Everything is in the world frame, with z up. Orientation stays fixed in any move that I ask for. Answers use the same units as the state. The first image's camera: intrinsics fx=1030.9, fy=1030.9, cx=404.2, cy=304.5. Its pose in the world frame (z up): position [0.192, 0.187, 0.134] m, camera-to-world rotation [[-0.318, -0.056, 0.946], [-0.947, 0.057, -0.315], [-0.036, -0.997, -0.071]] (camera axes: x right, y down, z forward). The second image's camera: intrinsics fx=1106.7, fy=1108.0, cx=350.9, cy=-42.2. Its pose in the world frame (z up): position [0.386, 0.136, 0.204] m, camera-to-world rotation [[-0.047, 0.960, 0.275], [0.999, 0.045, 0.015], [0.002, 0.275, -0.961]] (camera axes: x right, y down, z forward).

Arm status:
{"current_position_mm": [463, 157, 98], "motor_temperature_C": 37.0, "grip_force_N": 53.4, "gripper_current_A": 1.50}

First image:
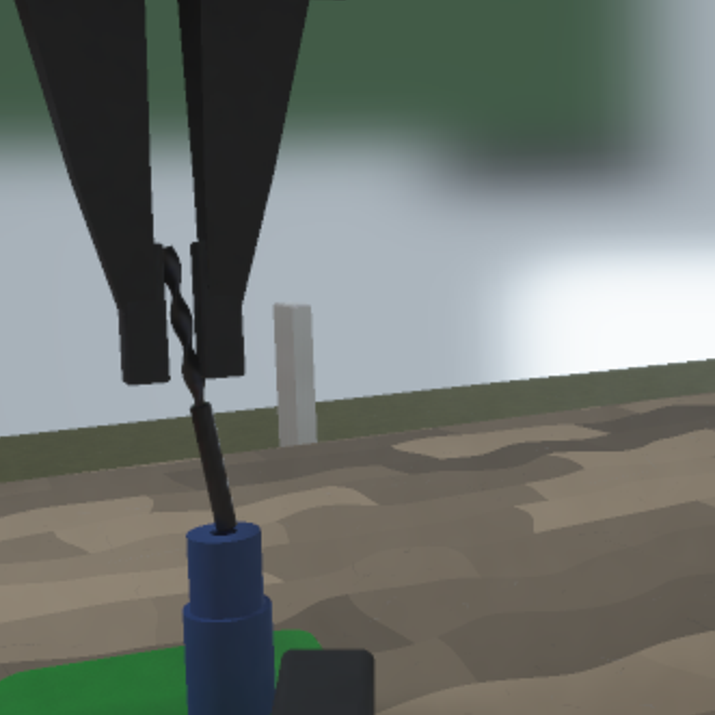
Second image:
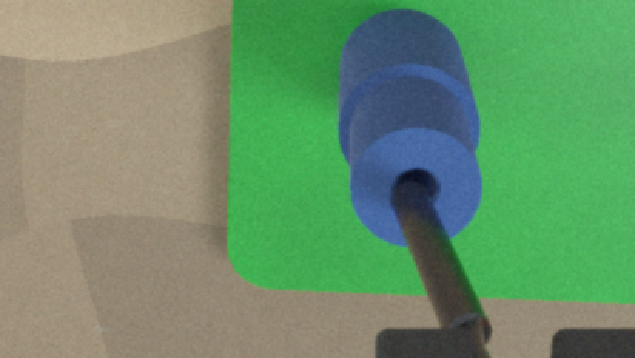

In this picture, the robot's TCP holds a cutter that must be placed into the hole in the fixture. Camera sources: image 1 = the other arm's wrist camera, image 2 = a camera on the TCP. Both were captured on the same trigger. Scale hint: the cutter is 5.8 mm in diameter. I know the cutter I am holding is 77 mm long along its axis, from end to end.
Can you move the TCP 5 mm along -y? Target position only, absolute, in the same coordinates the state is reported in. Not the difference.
[463, 152, 98]
